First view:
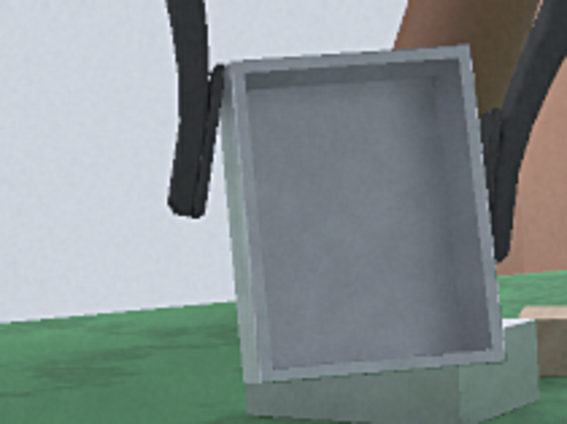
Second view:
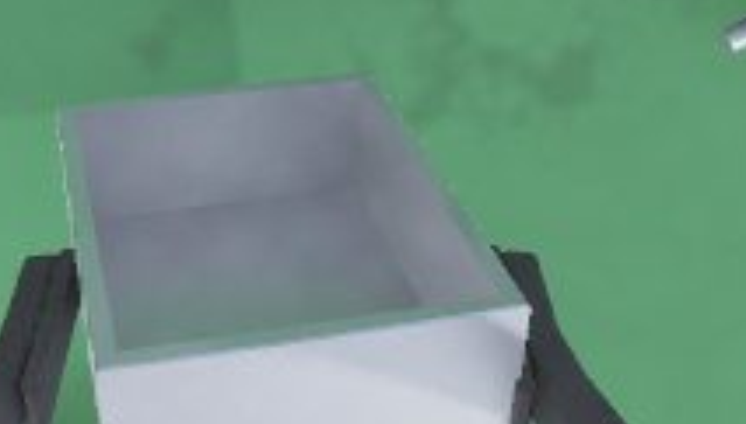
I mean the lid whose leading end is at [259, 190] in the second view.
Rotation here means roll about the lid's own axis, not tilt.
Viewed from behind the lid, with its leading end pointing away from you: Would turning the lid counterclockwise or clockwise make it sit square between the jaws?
counterclockwise

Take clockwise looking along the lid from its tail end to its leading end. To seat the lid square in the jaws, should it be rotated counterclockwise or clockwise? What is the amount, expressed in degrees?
counterclockwise, 13.4 degrees

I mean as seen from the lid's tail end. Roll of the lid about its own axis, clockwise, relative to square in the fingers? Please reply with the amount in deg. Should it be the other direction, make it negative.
+13.4

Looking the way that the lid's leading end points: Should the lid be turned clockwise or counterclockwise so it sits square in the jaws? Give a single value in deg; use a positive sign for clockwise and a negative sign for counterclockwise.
-13.4
